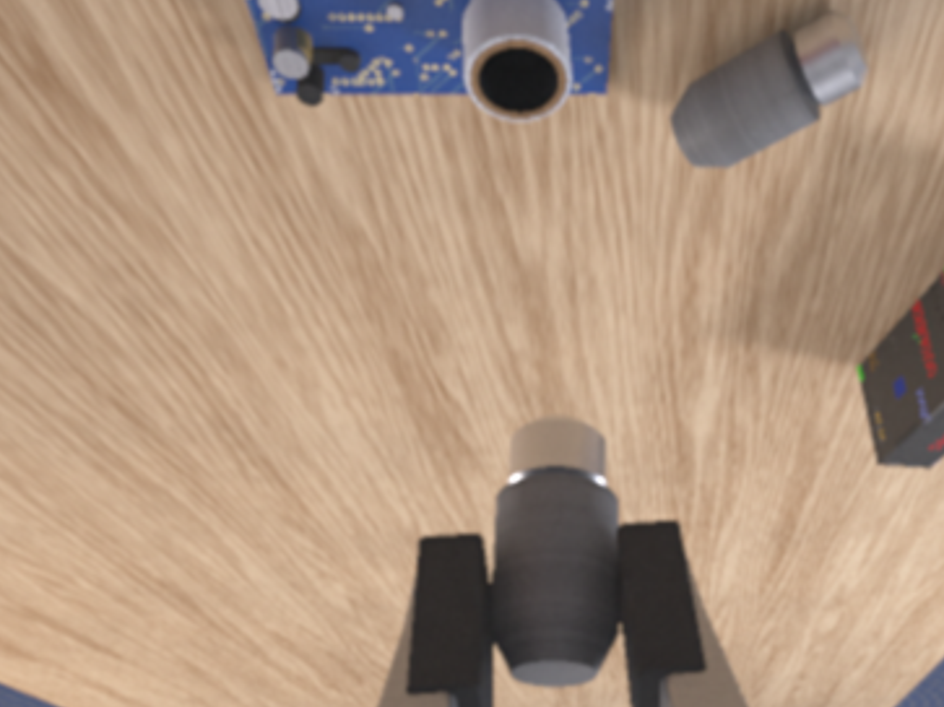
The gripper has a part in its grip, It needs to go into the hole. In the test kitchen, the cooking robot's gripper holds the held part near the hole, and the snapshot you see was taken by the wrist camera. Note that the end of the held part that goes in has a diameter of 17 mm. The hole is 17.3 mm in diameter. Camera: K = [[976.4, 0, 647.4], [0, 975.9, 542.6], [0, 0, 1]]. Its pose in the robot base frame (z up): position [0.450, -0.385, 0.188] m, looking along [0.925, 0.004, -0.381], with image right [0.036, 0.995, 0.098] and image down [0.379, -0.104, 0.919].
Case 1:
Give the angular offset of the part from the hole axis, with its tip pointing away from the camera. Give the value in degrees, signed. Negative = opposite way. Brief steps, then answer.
If it were straight, the part would be seen about 61° from end-on
It's seen about 59° from end-on
Its rear end leans 61 - 59 = 2° toward the camera, so its tip points away from the camera
Final answer: +2

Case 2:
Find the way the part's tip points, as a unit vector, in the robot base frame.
[0.04, 0.07, -1.00]

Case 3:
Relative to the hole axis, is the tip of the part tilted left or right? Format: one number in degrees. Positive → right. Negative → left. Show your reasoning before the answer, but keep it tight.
Tip at (558, 432)
30 mm back along its center line: (555, 589)
If it were straight, that would be at (570, 591)
The difference has a component of 14.3 px left
At about 6.09 px/mm, that's 14.3 / 6.09 = 2.3 mm
Its rear end leans asin(2.3 / 30) = 4° that way, so its tip points right
Final answer: +4

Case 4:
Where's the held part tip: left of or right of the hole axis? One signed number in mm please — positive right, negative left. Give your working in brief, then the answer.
Tip at (558, 432), hole at (518, 81)
Gap along the axis ≈ 85.1 mm
Pushed straight in, it lands at (533, 78)
Its miss has a component of 14.7 px right
Scale that way ≈ 4.78 px/mm
Offset = 14.7 / 4.78 = 3.1 mm
Final answer: +3.1

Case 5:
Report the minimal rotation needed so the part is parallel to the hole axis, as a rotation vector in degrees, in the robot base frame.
[-4, 3, 0]

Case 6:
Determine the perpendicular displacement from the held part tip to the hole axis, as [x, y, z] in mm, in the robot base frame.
[0.4, -3.1, 0.0]

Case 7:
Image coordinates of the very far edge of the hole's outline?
(521, 113)

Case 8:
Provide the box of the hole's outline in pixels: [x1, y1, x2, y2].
[477, 46, 559, 113]

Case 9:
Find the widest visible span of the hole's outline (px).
83 px

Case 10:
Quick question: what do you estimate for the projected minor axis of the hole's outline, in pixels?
67 px

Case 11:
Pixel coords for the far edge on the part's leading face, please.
(559, 449)

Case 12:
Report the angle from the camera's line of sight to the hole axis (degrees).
42°

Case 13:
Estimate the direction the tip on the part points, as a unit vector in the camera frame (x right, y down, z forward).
[-0.02, -0.91, 0.42]
